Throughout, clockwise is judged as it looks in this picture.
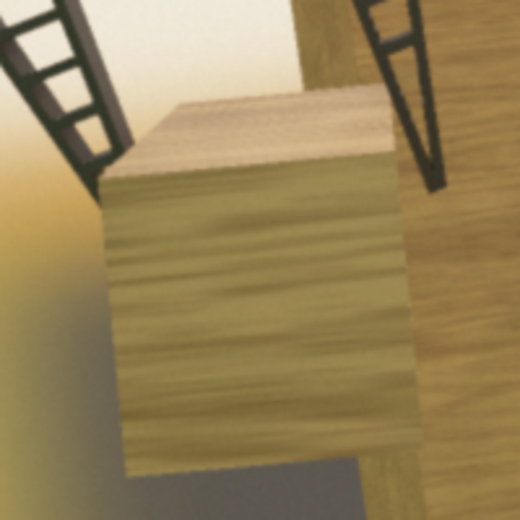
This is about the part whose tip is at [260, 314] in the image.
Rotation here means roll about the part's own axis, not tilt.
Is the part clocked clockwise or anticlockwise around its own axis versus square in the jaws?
clockwise
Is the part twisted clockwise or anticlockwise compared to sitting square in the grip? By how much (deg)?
clockwise, 16.2°
